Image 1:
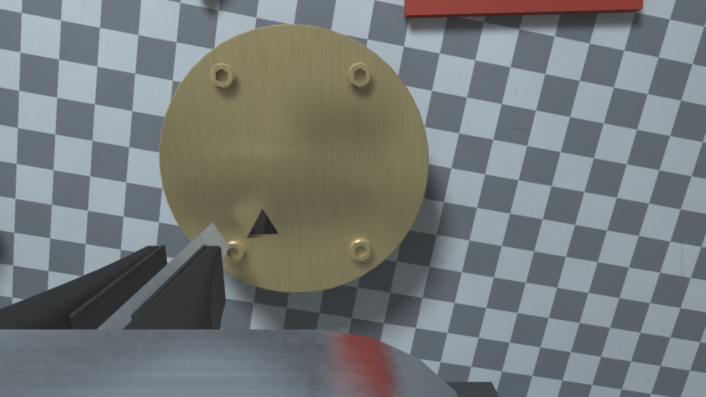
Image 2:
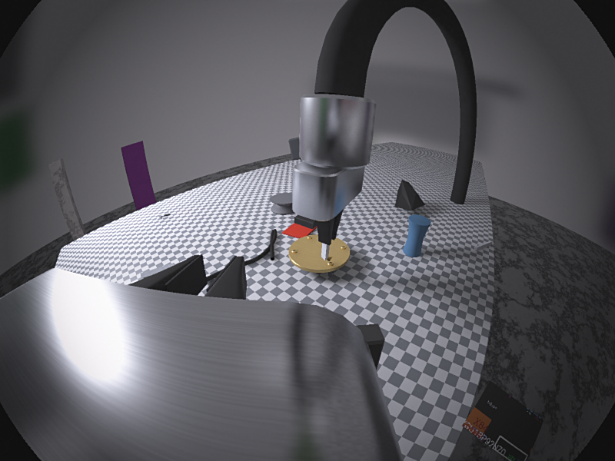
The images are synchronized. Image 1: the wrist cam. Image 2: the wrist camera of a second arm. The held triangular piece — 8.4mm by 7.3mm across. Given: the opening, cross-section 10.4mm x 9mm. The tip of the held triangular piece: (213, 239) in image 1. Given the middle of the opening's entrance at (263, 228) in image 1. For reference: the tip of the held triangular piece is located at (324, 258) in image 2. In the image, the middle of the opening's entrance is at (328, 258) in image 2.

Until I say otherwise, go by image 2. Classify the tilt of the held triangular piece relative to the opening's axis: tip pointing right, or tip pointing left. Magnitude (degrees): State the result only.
2.7° left

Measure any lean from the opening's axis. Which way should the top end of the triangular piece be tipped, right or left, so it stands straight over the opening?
It should be tipped left.

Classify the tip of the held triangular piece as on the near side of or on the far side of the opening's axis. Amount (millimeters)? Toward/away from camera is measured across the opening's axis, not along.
11.1 mm to the near side

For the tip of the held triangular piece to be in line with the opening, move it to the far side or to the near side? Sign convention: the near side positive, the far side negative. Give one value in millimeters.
-11.1
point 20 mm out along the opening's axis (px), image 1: (247, 248)
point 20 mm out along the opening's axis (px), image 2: (329, 244)
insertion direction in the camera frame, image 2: [0.02, 0.87, 0.50]
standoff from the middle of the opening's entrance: 8.7 mm
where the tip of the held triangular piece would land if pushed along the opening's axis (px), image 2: (324, 264)
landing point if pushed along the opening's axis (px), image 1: (223, 231)

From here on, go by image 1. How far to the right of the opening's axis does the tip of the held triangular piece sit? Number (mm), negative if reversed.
-11.9

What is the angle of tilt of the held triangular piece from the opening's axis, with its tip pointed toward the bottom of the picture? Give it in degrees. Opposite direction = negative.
-1.9
